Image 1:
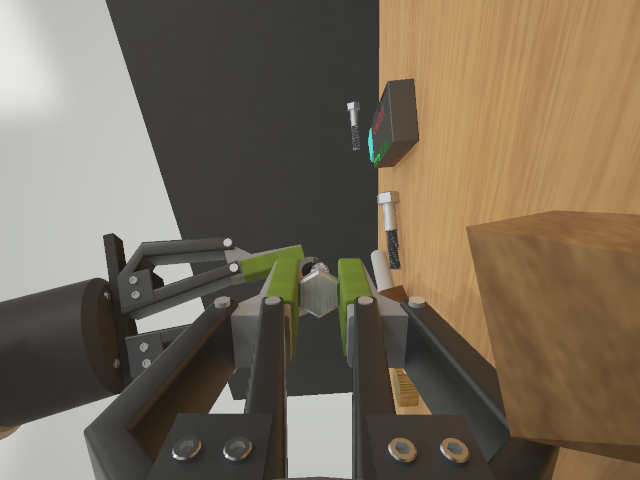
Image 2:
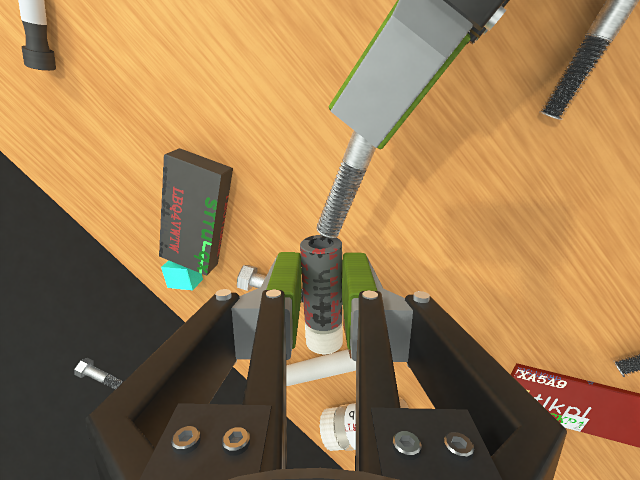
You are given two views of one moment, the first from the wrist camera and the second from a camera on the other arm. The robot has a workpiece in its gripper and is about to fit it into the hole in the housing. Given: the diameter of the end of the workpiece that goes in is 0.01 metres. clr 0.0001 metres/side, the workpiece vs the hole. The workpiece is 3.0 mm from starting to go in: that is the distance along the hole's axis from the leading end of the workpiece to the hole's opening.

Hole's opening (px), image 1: x=310, y=271
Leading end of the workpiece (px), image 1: x=319, y=271
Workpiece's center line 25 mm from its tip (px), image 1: x=319, y=279
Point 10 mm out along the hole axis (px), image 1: x=310, y=266
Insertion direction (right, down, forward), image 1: [0.02, 0.33, 0.94]
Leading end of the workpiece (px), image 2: x=327, y=231
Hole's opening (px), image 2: x=320, y=243
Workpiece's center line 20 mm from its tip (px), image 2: x=344, y=188
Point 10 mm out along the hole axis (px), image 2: x=320, y=219
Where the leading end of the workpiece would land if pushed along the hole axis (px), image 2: x=327, y=238
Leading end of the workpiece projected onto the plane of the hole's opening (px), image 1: x=319, y=273
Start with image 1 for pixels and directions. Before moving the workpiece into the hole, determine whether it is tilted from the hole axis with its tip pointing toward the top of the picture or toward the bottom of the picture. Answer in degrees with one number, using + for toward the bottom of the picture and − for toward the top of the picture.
-22
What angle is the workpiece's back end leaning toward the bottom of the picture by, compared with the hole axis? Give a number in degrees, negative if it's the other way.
22
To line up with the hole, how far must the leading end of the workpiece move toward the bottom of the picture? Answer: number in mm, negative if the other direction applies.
-1.2
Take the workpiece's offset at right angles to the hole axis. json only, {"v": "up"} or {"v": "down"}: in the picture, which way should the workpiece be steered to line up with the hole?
{"v": "up"}
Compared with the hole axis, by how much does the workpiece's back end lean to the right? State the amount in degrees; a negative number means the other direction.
-1
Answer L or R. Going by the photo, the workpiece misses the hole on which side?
R
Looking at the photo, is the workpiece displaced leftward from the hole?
No
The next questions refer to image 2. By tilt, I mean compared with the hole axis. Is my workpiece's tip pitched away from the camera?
Yes.
